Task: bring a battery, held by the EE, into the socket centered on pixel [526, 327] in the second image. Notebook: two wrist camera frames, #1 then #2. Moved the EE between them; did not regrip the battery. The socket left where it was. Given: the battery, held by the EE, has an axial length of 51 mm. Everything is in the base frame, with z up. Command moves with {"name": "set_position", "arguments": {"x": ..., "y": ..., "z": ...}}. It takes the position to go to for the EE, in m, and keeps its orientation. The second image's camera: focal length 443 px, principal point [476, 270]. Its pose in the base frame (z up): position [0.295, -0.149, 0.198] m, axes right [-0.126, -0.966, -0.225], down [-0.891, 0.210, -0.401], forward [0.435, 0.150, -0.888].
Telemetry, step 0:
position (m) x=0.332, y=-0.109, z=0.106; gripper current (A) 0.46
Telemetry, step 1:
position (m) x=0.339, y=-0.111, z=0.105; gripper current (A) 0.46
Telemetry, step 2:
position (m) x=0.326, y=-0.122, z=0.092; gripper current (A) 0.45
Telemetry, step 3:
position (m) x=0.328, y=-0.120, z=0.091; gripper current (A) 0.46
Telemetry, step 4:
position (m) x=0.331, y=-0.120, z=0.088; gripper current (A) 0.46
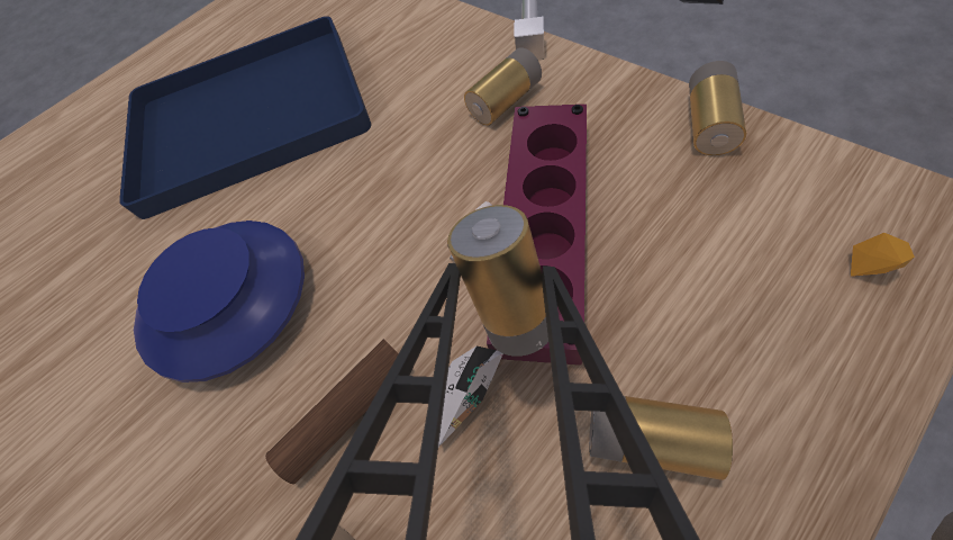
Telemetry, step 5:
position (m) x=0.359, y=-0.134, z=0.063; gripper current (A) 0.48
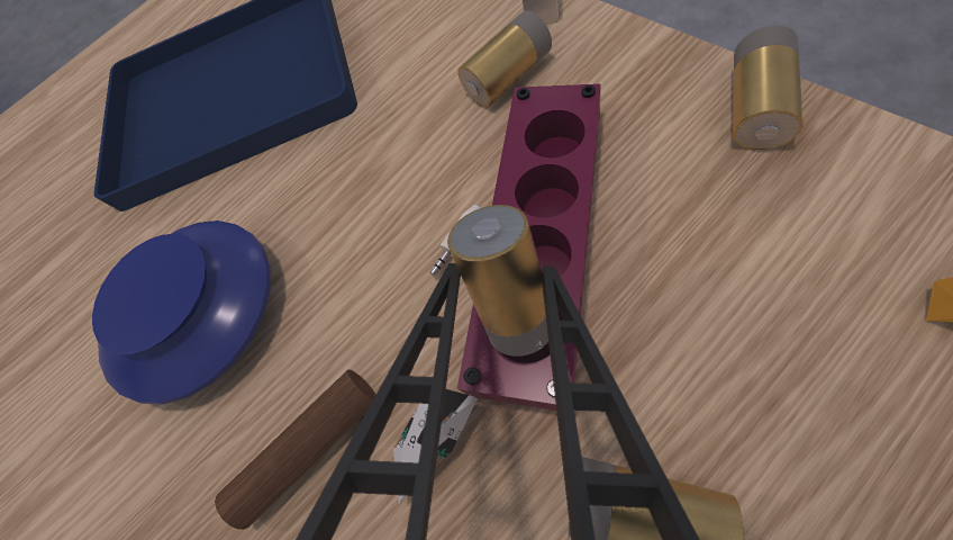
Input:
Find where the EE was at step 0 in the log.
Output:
x=0.332, y=-0.109, z=0.106
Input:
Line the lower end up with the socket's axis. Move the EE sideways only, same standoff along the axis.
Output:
{"name": "set_position", "arguments": {"x": 0.361, "y": -0.136, "z": 0.063}}
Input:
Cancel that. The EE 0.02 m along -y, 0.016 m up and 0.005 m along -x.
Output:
{"name": "set_position", "arguments": {"x": 0.354, "y": -0.154, "z": 0.079}}
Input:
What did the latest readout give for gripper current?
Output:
0.48 A
